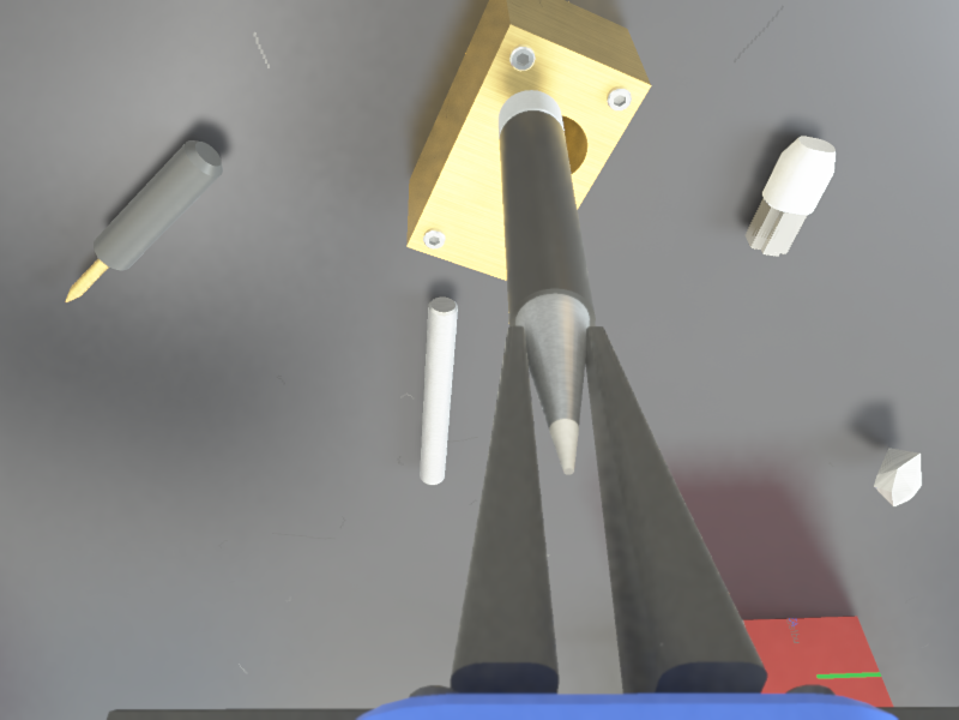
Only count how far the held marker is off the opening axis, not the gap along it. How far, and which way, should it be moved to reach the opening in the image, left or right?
3.4 mm right

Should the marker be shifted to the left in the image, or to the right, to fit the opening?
It should be shifted to the right.

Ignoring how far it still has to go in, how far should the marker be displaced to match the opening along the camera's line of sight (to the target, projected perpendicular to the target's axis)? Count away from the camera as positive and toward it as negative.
+13.8 mm

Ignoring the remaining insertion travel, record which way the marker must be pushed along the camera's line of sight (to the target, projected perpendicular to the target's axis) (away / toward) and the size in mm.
Away, 13.8 mm

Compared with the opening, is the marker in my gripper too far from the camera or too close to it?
It's too close to the camera.

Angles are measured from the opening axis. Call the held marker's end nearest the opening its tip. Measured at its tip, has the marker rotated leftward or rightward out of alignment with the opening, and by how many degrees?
Rightward, 2°
